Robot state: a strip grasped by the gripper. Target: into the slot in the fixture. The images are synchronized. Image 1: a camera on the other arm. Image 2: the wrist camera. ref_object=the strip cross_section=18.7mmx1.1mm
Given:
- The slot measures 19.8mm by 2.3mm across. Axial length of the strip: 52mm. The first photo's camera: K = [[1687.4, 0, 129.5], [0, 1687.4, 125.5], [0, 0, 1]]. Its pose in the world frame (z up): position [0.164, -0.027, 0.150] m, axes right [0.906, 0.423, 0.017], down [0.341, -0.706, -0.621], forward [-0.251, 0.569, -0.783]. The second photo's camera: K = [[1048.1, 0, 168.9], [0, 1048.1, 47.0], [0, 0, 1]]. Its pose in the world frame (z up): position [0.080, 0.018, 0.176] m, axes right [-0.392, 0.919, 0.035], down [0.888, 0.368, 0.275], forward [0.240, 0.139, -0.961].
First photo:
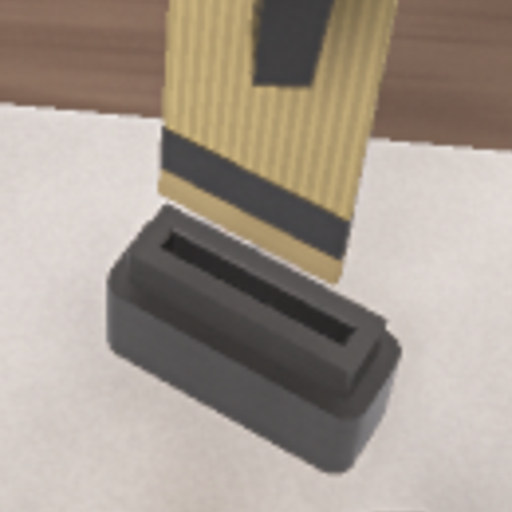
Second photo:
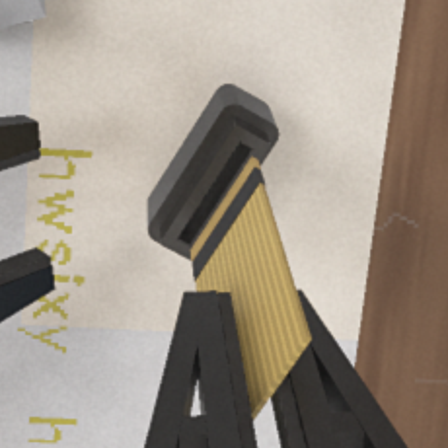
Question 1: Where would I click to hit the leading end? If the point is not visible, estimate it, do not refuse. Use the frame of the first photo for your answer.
(247, 235)
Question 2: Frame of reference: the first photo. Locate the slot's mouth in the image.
(256, 285)
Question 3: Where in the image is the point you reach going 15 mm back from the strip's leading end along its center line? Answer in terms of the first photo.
(260, 133)
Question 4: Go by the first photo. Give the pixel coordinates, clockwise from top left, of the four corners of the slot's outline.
(173, 229), (354, 326), (343, 343), (160, 245)
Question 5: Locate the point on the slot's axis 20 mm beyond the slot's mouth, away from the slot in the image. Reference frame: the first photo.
(273, 156)
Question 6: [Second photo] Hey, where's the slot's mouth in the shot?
(214, 195)
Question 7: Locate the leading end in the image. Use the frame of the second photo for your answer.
(223, 205)
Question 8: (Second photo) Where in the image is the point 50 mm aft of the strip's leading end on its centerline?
(261, 392)
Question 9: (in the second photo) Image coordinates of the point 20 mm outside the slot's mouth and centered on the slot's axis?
(225, 251)
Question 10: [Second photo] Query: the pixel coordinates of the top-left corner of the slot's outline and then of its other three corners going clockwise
(240, 143), (252, 149), (189, 245), (178, 239)
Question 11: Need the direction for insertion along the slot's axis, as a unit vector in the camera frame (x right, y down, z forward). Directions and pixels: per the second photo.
[-0.04, -0.28, 0.96]
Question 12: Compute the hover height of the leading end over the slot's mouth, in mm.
7 mm
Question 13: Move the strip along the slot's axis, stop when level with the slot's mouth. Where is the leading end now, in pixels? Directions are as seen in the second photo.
(220, 188)
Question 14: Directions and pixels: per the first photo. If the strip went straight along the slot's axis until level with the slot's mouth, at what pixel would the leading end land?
(242, 277)
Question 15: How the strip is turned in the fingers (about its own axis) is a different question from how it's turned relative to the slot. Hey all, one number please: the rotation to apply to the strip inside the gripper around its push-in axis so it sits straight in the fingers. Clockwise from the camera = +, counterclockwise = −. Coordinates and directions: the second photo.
-30.8°
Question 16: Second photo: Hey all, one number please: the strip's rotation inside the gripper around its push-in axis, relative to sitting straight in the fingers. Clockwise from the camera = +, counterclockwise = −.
30.8°
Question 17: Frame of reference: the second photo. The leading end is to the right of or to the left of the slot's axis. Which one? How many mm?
Right, 1 mm
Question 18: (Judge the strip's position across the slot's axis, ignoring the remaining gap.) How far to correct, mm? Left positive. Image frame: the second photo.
1 mm
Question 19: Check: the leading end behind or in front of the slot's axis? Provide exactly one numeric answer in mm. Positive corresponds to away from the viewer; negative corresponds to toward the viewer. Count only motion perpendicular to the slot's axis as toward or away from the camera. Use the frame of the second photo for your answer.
-1
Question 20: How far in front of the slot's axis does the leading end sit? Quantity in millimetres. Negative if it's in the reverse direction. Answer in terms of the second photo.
1
